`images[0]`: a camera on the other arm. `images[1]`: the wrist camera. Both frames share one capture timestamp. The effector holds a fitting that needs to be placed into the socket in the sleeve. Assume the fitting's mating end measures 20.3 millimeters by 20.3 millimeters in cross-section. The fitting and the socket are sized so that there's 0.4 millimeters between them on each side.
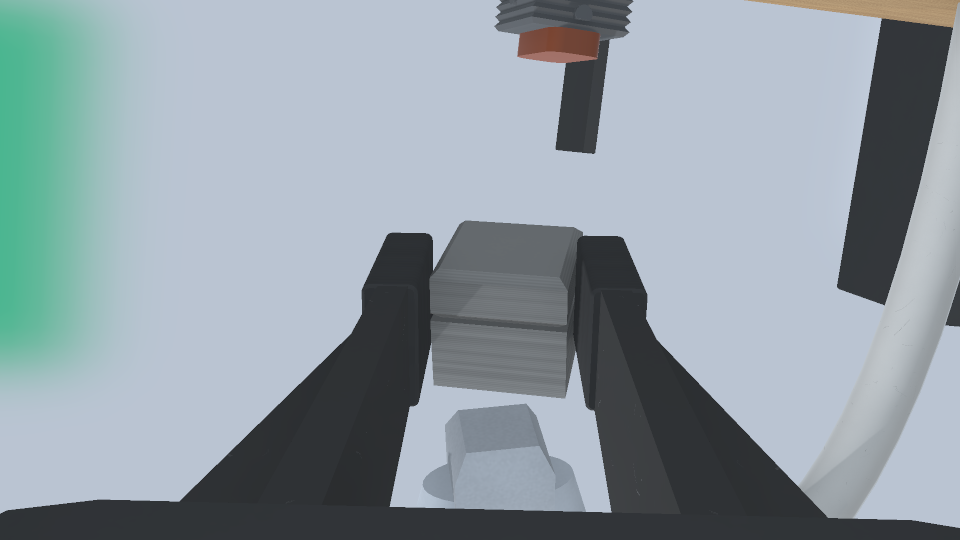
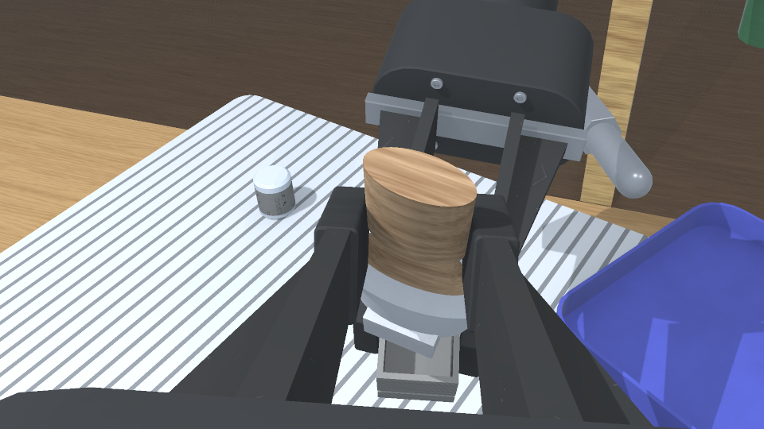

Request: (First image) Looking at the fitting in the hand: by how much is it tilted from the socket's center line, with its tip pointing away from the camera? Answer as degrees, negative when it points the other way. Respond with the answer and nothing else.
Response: 0
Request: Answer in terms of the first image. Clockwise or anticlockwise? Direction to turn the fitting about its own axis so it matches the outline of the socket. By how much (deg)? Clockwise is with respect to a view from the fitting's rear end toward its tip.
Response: anticlockwise, 19°
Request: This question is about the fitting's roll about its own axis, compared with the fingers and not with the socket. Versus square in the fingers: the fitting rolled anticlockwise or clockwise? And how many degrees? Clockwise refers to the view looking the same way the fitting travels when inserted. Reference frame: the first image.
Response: clockwise, 19°
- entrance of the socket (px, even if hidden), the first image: [510, 356]
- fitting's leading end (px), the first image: [497, 427]
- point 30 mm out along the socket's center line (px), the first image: [511, 476]
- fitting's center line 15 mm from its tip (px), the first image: [498, 484]
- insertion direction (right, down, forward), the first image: [-0.02, -0.89, -0.45]
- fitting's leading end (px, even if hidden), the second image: [411, 320]
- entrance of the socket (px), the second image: [419, 341]
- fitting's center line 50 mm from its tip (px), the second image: [415, 242]
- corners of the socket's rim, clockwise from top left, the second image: [387, 307], [454, 311], [452, 376], [382, 372]
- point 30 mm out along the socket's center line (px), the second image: [422, 304]
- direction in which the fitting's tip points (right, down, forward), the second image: [0.02, 0.49, 0.87]
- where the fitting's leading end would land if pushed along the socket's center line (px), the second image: [410, 340]
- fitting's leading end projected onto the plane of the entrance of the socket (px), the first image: [496, 355]
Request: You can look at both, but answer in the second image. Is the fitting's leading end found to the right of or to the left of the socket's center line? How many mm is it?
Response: left, 3 mm
